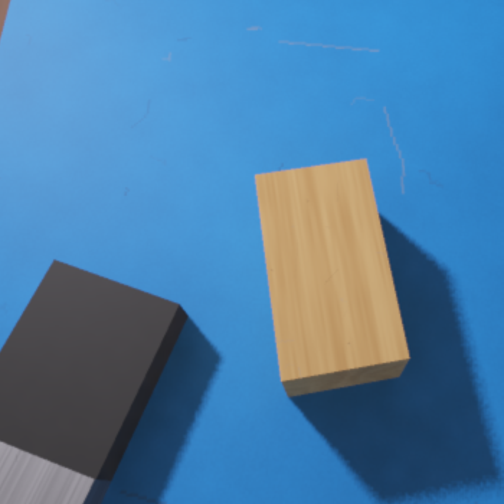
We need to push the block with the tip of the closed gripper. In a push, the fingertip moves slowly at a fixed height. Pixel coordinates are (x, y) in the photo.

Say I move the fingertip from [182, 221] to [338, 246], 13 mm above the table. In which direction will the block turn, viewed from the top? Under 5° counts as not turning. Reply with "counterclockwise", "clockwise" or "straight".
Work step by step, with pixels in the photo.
In the photo, it goes mostly right.
The center of mass is at [327, 276].
The push's line passes above the center of mass.
Pushing right, above the center of mass, turns it clockwise.
Answer: clockwise
